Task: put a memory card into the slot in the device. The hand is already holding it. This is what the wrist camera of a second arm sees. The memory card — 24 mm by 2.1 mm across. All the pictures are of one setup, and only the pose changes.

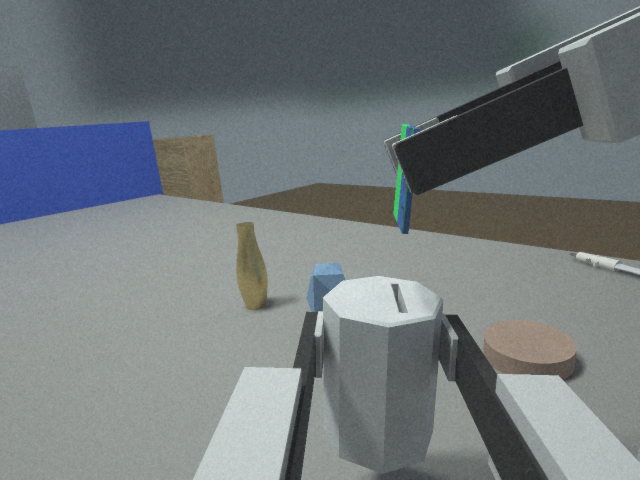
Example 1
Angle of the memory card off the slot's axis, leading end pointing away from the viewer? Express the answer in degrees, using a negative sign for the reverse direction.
3
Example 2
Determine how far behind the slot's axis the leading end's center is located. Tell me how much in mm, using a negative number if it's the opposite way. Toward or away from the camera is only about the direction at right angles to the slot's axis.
5.0
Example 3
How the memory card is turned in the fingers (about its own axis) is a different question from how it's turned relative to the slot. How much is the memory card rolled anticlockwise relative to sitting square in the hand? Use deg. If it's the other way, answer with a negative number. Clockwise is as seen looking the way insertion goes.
0
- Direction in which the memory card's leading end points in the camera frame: [-0.03, 0.95, 0.32]

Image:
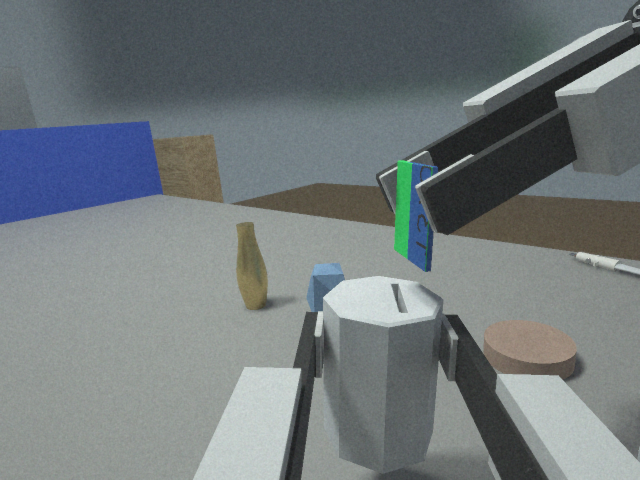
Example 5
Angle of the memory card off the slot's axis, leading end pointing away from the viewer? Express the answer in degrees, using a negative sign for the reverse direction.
0
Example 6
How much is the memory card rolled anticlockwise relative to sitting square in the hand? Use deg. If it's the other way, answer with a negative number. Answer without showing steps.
-2
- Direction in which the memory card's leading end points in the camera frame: [0.01, 0.96, 0.27]
